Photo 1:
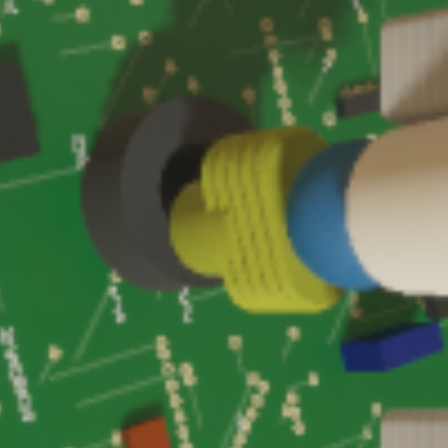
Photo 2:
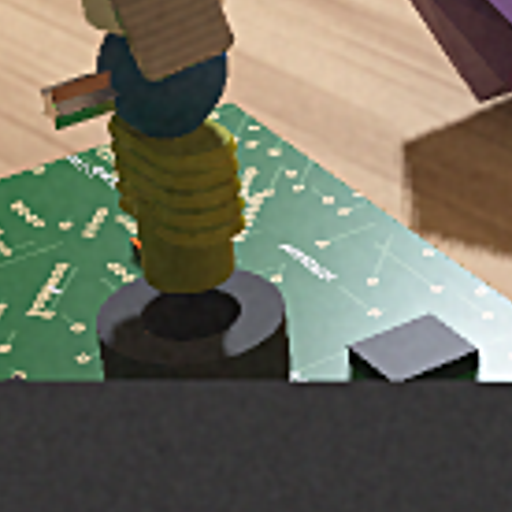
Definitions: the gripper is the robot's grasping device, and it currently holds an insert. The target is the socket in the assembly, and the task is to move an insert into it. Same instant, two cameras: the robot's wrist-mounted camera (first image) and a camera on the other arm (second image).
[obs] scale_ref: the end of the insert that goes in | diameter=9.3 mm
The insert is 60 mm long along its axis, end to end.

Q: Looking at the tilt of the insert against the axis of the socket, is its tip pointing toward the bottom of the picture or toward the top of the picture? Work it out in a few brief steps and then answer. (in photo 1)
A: Tip at [207, 226]
30 mm back along its center line: [422, 209]
If it were straight, that would be at [422, 189]
The difference has a component of 19.7 px toward the bottom of the picture
At about 12.61 px/mm, that's 19.7 / 12.61 = 1.6 mm
Its rear end leans asin(1.6 / 30) = 3° that way, so its tip points toward the top of the picture
Final answer: Up
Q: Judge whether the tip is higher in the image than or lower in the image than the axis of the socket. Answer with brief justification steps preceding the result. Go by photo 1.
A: Tip at [207, 226], socket at [202, 191]
Gap along the axis ≈ 2.4 mm
Pushed straight in, it lands at [193, 229]
Its miss has a component of 35.4 px toward the bottom of the picture
Scale that way ≈ 10.27 px/mm
Offset = 35.4 / 10.27 = 3.4 mm
Final answer: Lower
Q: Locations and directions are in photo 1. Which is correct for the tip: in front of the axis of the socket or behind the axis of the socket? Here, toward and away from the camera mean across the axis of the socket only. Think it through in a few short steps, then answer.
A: Photo 1: tip at [207, 226], socket at [202, 191]
Photo 2: tip at [189, 272], socket at [190, 313]
Let g be the gap along the axis, d the offset away from photo 1's camera, and s the offset downward in photo 1
s ≈ 3.4 mm
In photo 1 it looks -0.2 mm out along the axis: 0.58 g + 0.82 d - 0.02 s = -0.2
In photo 2 it looks 4.1 mm out along the axis: 0.85 g - 0.2 d + 0.48 s = 4.1
Solving: g = 2.5 mm, d = -1.9 mm
Final answer: In front
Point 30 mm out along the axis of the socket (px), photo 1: [411, 147]
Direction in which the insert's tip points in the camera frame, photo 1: [-0.53, -0.05, 0.85]
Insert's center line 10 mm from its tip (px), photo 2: [177, 183]
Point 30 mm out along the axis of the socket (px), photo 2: [157, 41]
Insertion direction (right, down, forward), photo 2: [0.02, 0.84, 0.55]
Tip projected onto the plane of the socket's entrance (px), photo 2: [192, 293]
